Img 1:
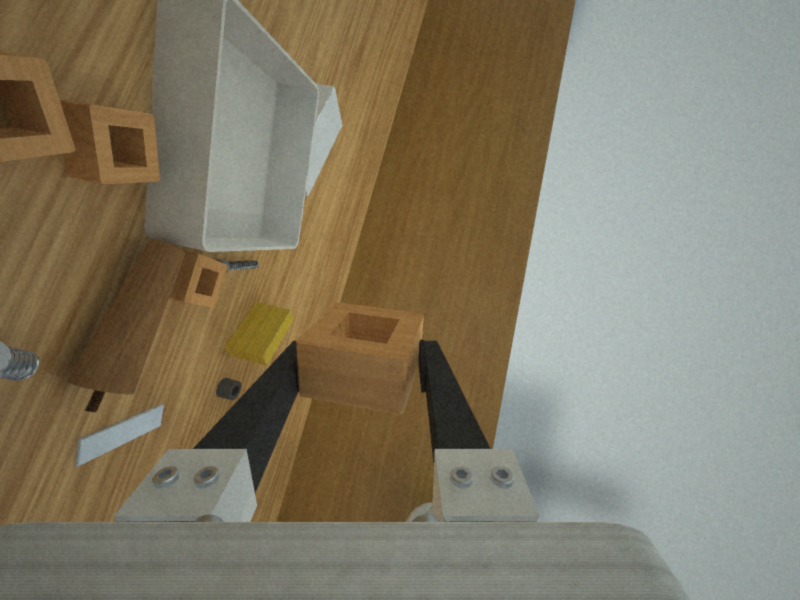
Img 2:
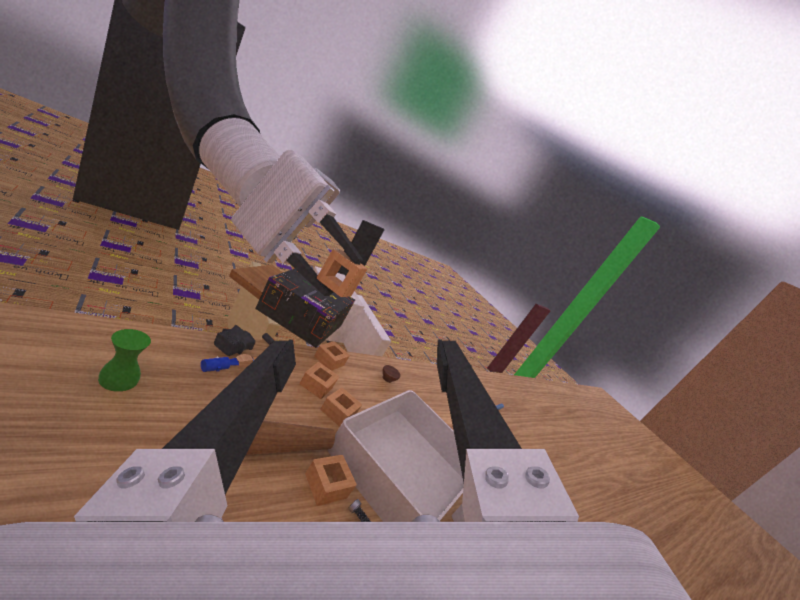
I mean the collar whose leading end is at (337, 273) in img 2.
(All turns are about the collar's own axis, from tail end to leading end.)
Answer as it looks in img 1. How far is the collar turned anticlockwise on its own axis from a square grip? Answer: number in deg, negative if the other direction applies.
-12

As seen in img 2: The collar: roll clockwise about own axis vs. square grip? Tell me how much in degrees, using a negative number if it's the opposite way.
-12
